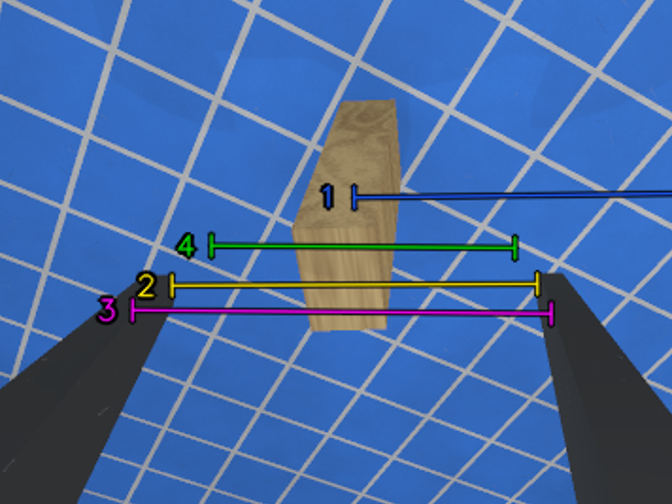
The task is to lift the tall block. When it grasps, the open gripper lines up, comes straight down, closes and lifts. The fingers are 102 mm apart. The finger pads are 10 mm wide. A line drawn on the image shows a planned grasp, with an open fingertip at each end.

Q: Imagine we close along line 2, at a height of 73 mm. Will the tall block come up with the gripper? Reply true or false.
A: true
